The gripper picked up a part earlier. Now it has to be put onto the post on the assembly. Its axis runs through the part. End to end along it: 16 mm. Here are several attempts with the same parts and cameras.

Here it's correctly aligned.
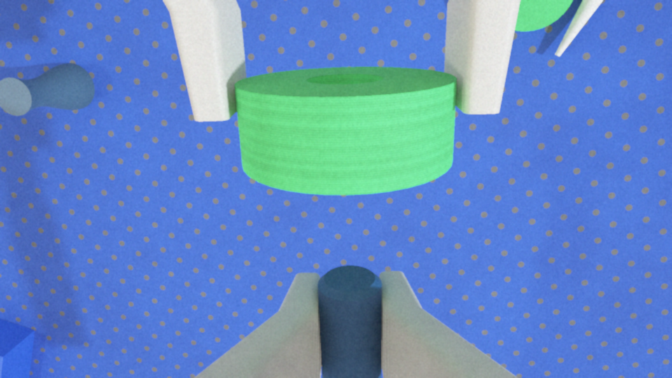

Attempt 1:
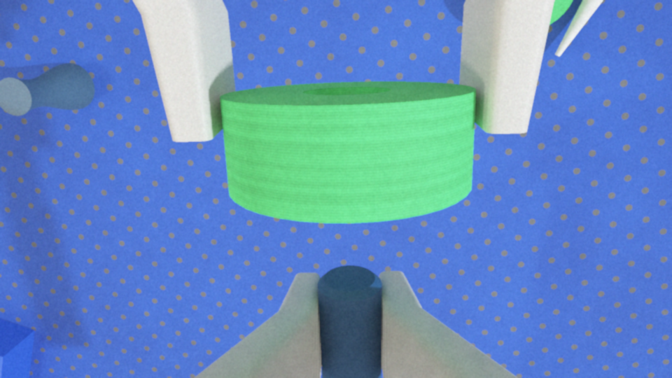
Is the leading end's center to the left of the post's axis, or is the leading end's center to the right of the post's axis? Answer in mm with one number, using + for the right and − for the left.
0
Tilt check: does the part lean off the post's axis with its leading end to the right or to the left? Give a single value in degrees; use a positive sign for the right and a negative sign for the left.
0
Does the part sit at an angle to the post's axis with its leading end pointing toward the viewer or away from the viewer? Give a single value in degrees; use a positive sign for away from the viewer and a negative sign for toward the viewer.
-4
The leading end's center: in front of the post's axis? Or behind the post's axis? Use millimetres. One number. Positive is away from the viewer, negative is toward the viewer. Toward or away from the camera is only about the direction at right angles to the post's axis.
-14
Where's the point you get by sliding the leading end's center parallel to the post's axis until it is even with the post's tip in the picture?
[352, 314]
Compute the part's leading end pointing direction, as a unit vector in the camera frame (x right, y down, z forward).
[0.03, 0.96, 0.28]
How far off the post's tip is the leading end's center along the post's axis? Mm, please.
26 mm

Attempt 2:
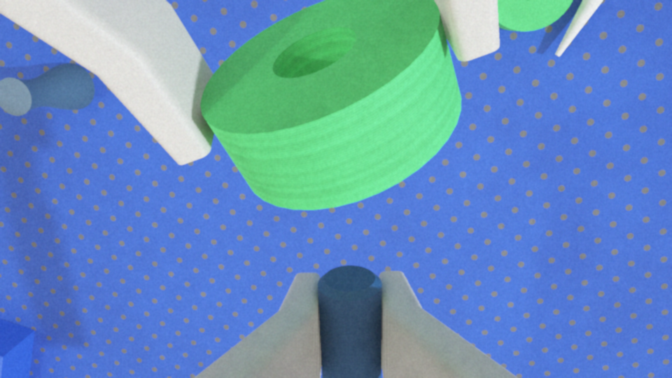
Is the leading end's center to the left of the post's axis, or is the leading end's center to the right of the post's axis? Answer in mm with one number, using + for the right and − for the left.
0
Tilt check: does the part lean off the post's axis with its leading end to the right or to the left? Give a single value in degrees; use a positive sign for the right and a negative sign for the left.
19
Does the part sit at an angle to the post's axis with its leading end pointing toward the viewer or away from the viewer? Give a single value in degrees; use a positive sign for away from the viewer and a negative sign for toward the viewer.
22
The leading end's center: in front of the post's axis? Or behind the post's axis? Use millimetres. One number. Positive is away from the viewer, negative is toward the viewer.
-7
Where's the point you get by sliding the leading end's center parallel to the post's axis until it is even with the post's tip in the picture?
[350, 294]
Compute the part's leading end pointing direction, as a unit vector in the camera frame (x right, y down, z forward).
[0.36, 0.70, 0.62]
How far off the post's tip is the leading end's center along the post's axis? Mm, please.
35 mm

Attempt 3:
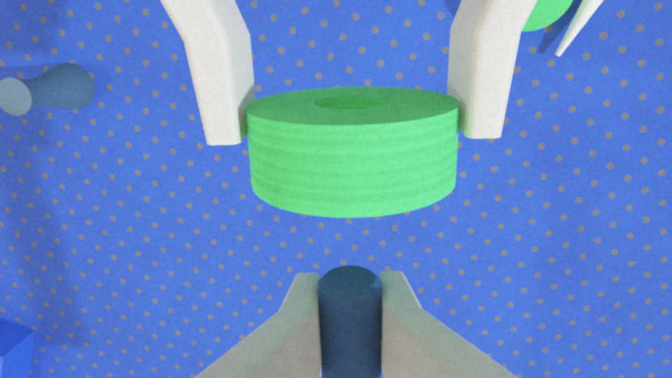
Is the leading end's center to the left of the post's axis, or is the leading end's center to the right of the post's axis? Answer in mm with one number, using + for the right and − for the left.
1
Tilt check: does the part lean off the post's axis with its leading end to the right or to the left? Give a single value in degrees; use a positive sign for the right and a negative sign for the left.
0
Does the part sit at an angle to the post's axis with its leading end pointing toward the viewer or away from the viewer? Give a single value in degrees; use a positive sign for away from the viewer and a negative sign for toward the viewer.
0
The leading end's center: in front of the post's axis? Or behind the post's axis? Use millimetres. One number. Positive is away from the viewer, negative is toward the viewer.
2
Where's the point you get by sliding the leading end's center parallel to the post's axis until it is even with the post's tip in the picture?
[354, 273]
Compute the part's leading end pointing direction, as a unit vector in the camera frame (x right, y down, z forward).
[0.03, 0.94, 0.34]
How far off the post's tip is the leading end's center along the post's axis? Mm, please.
22 mm

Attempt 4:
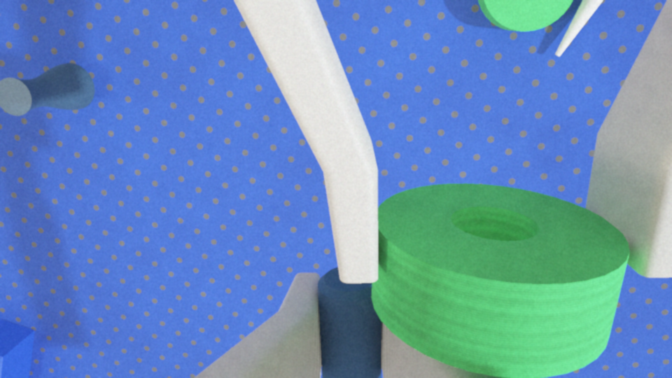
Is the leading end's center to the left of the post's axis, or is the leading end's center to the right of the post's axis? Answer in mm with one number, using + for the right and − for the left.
26
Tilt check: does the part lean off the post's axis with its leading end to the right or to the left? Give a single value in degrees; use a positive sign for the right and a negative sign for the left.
-3
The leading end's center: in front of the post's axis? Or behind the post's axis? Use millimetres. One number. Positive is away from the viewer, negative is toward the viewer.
-12
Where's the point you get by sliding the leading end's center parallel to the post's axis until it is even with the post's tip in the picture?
[481, 319]
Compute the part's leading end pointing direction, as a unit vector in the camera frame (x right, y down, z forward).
[-0.02, 0.94, 0.34]
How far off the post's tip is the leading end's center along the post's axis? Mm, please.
4 mm

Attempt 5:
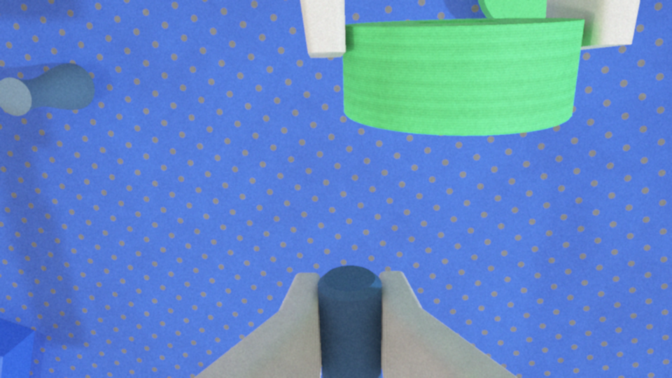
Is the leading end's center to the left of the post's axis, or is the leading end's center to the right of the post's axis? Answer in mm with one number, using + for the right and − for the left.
20
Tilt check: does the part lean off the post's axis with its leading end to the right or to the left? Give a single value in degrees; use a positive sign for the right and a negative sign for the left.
0
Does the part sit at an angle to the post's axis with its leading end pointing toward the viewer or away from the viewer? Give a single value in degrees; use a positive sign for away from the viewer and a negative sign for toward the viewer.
0
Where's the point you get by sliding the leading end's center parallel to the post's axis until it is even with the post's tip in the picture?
[443, 279]
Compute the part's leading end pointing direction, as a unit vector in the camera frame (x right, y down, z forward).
[0.03, 0.94, 0.34]
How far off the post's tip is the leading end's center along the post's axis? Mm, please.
36 mm

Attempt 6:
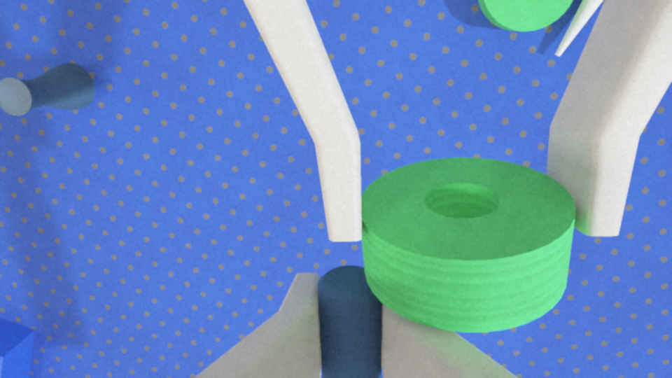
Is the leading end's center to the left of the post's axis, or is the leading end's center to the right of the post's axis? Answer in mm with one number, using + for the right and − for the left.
24
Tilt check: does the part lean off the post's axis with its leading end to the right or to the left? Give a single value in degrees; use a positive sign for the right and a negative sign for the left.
3
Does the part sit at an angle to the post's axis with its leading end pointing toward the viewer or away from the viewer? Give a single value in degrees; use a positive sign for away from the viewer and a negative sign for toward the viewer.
8
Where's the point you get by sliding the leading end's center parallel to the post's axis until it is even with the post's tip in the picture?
[460, 277]
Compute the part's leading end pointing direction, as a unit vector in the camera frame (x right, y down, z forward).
[0.11, 0.89, 0.45]
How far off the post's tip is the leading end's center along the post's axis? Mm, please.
3 mm

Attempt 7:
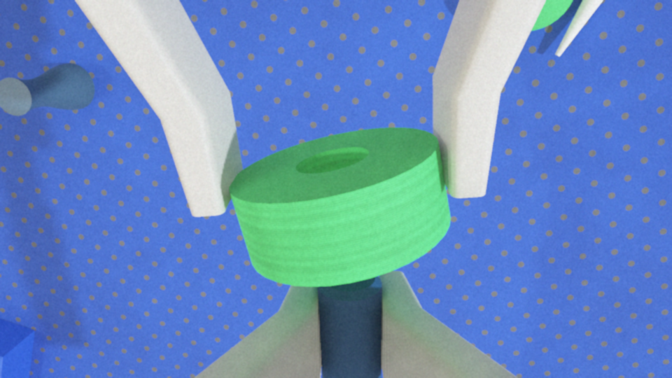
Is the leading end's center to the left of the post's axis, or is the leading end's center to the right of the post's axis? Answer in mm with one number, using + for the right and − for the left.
0
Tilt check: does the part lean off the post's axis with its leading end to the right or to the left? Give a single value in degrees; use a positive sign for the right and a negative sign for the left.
11
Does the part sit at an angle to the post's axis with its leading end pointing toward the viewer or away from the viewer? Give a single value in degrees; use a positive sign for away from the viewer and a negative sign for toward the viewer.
0
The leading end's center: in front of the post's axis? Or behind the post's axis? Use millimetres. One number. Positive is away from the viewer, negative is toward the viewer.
-2
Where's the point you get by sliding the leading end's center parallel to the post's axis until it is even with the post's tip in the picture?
[350, 283]
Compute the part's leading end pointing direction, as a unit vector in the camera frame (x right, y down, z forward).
[0.22, 0.92, 0.33]
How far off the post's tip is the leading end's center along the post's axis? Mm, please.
12 mm
